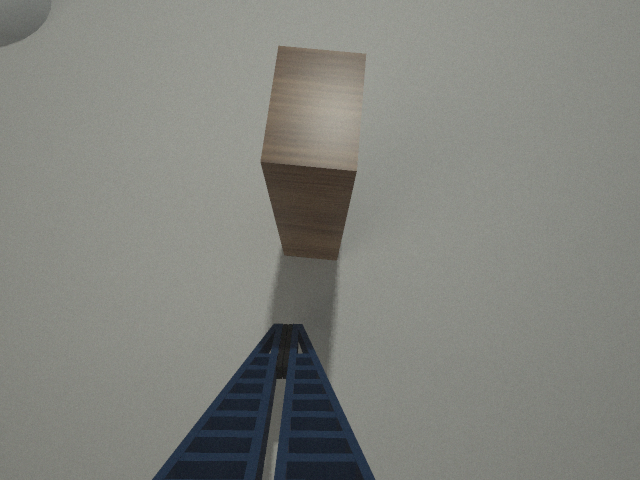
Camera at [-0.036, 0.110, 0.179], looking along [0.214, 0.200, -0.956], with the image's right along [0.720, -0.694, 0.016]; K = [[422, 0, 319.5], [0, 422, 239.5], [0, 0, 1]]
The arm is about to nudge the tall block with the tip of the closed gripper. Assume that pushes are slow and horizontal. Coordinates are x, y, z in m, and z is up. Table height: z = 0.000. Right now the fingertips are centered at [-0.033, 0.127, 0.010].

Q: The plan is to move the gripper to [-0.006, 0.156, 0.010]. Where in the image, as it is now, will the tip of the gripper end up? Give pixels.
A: [289, 234]

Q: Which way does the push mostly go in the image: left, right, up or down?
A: up

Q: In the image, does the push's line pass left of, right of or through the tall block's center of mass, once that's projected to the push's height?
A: Left of it

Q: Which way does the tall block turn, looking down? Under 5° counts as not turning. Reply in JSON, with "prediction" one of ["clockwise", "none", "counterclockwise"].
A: {"prediction": "clockwise"}
